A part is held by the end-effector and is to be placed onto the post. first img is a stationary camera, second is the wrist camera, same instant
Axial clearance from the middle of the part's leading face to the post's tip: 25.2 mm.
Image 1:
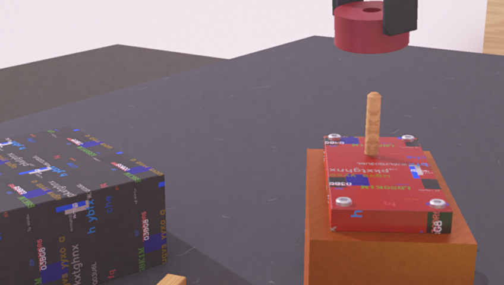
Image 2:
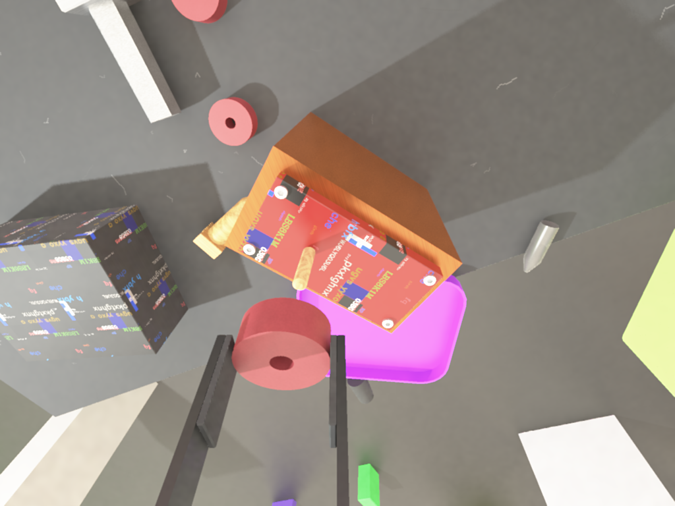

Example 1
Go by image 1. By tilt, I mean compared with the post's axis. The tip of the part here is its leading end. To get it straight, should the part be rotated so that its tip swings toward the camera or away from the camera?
Toward the camera
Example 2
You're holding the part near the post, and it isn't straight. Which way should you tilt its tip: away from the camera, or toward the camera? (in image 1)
toward
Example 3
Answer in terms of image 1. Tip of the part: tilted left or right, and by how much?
Right by 2°
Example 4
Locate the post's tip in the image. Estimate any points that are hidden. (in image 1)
(374, 92)
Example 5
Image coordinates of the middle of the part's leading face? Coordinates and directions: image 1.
(371, 42)
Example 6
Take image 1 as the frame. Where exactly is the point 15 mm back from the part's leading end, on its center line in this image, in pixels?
(371, 12)
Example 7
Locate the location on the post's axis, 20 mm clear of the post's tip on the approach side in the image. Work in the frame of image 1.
(376, 52)
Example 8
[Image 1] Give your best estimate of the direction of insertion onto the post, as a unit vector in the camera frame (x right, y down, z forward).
[0.00, 0.95, 0.30]
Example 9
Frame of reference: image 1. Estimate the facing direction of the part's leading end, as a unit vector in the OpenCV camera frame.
[0.06, 0.91, 0.41]
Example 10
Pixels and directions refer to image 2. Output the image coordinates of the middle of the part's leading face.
(287, 328)
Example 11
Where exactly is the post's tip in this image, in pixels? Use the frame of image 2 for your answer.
(299, 286)
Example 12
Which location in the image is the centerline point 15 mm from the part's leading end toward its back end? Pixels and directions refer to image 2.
(282, 360)
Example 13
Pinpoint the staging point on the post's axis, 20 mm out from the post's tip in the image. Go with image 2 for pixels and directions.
(290, 315)
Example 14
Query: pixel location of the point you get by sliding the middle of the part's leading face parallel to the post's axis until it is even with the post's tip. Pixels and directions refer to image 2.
(298, 290)
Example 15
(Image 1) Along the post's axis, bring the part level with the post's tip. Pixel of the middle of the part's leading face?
(369, 93)
